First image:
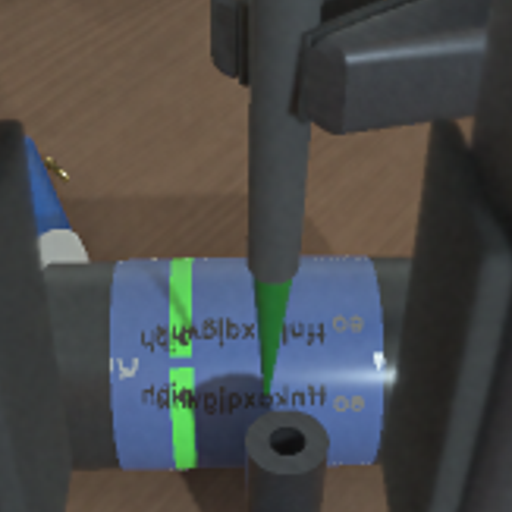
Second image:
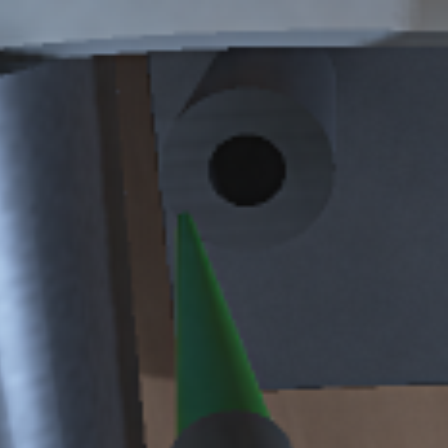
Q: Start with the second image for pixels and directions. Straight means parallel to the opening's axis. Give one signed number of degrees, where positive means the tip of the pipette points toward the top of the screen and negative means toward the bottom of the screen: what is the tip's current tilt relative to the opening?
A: 8
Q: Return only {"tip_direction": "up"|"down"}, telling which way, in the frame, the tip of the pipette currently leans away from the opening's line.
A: {"tip_direction": "up"}
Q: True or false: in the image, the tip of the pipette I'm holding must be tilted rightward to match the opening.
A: True
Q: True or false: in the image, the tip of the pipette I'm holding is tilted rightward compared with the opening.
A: False
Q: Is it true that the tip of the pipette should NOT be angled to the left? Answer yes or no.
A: yes
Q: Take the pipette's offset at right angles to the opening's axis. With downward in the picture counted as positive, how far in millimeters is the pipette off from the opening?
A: +2 mm
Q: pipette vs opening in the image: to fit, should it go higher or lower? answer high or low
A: high
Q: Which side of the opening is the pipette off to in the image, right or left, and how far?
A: Left, 5 mm
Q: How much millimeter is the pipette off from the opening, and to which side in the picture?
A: 5 mm to the left
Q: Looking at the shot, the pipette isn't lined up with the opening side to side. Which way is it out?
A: Left
